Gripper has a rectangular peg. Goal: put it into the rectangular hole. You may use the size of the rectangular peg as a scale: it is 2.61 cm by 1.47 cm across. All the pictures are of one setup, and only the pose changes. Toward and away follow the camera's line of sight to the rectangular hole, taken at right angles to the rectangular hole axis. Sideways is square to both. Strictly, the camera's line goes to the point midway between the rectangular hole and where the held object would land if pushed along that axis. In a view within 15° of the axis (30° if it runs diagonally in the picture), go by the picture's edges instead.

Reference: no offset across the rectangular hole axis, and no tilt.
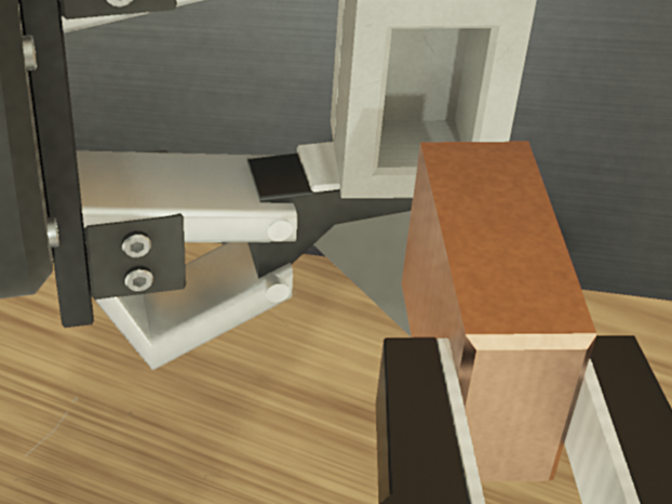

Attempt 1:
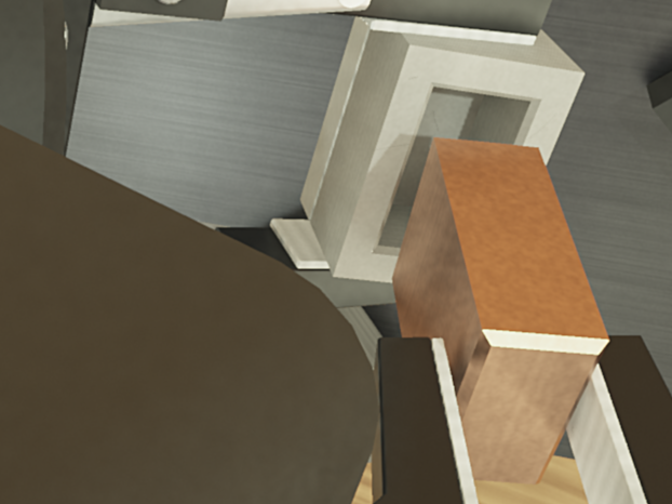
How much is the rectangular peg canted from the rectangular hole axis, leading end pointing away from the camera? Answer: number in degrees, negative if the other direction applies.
-2
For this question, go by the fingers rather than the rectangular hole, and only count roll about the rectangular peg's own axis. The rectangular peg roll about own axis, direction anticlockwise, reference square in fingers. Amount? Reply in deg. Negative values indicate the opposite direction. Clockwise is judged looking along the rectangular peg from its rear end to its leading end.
-7
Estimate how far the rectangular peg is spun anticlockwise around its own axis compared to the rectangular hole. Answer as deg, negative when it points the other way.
7
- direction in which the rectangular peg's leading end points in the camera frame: [-0.01, -0.66, 0.75]

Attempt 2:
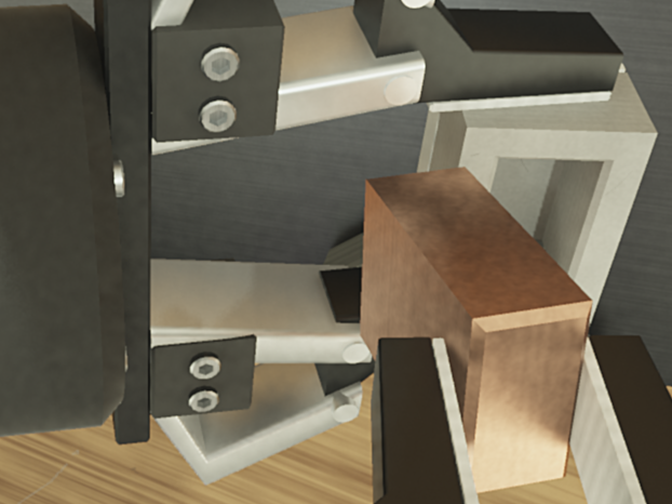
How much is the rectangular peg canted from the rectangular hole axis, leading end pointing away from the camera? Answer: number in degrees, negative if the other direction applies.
7
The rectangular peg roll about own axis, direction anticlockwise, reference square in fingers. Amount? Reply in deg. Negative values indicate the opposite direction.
1
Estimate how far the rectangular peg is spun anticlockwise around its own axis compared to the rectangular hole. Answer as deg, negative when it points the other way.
3
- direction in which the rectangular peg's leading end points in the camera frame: [-0.22, -0.48, 0.85]

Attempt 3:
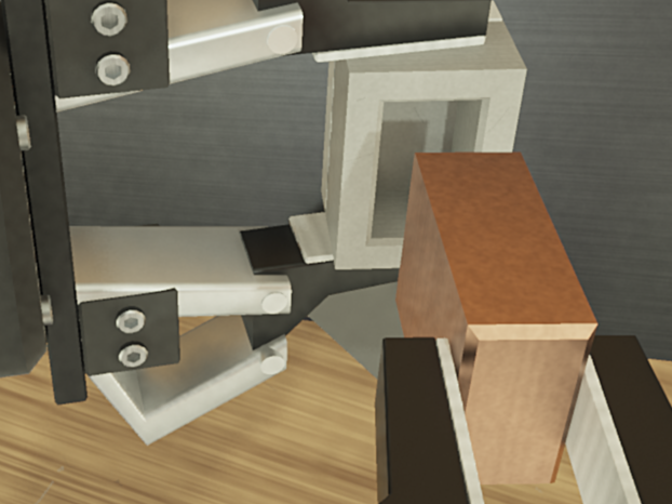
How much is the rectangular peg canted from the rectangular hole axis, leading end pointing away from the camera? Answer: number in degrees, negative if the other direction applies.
2
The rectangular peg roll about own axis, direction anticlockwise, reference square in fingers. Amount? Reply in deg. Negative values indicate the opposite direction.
-1
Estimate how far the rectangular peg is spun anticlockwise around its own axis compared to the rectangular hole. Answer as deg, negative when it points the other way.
-1
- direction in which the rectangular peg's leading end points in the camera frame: [-0.03, -0.59, 0.80]
